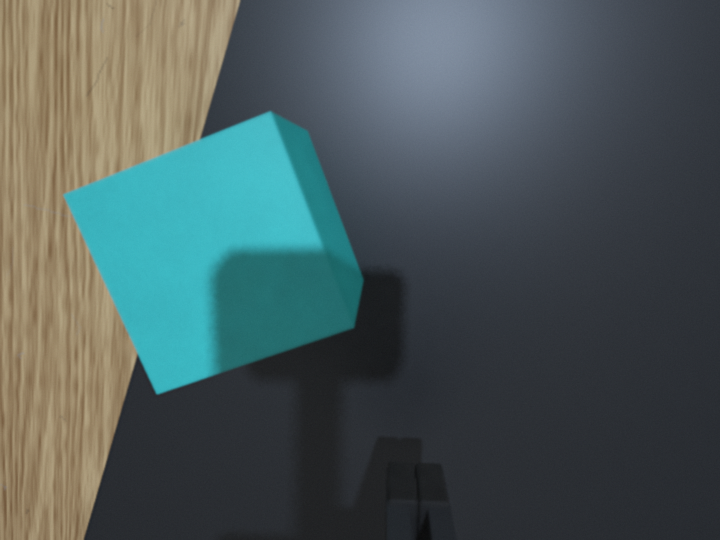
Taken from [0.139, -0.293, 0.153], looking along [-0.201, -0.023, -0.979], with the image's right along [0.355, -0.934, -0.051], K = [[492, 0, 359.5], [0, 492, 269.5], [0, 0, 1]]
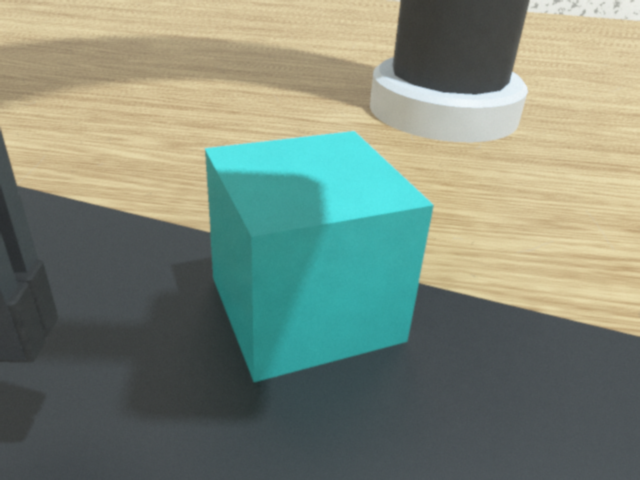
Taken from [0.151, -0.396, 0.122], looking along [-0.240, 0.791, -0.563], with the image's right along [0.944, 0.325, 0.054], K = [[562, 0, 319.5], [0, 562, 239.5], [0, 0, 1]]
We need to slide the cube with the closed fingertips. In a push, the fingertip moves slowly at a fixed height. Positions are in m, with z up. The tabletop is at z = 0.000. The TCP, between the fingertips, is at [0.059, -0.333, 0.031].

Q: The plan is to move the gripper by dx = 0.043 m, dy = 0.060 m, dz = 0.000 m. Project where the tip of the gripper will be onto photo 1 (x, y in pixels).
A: [258, 279]

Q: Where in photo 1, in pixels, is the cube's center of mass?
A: [242, 245]

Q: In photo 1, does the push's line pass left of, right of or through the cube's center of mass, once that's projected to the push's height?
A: Through it

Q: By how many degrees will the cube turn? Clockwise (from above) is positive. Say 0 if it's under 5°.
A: 0

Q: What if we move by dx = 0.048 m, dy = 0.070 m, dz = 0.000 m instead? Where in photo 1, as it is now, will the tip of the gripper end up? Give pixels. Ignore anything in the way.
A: [230, 248]
